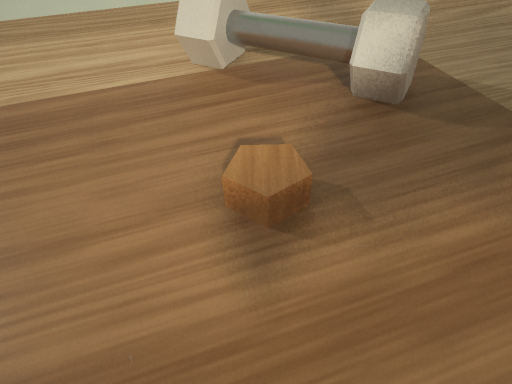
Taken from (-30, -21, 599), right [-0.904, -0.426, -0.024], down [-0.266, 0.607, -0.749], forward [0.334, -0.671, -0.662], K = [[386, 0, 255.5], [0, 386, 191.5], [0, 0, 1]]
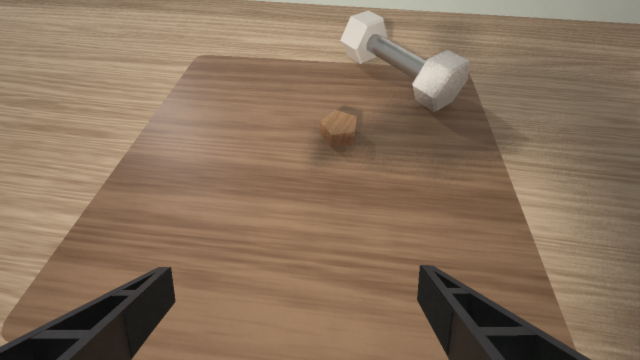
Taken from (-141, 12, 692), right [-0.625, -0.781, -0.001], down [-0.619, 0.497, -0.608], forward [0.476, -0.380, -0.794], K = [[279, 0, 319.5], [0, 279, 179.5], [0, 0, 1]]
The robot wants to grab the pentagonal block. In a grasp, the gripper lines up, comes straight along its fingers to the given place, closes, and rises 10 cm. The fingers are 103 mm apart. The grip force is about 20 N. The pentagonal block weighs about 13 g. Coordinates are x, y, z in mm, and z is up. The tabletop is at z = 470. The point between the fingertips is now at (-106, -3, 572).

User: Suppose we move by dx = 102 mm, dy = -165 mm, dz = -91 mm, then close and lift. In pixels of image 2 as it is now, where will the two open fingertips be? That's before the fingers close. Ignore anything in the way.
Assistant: (323, 136) and (418, 136)

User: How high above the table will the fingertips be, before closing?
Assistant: 11 mm

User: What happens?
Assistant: A finger catches its edge, and pushes it aside.

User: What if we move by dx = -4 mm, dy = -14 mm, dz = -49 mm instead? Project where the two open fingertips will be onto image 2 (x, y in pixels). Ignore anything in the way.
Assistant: (236, 300) and (415, 299)

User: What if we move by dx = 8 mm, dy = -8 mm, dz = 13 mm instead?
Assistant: (171, 245) and (423, 244)

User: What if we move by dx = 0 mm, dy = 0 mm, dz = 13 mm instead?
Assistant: (159, 273) and (426, 272)

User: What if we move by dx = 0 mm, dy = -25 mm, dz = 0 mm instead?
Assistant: (228, 248) and (454, 247)
